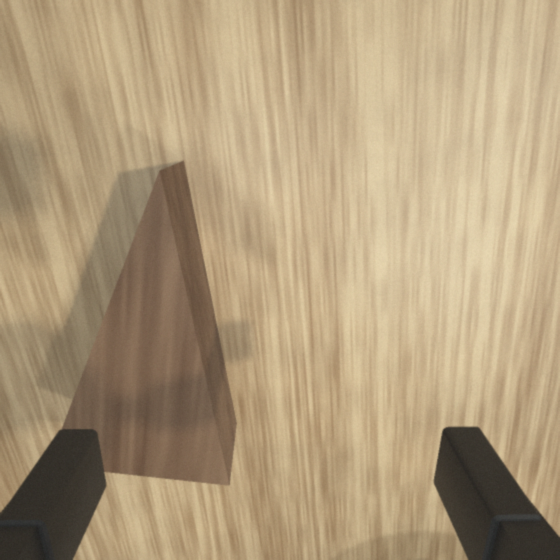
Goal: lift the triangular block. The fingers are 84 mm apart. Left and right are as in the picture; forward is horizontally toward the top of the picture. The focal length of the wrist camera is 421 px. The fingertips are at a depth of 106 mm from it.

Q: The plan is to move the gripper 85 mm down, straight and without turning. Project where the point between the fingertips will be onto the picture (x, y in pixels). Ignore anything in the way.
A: (271, 314)

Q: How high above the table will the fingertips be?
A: 7 mm

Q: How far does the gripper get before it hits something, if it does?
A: About 54 mm

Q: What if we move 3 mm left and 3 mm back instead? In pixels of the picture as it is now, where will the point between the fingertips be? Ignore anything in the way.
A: (260, 468)

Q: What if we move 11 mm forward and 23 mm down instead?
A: (271, 370)

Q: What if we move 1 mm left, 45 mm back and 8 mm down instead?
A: (270, 556)

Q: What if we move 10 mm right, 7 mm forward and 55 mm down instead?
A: (299, 330)
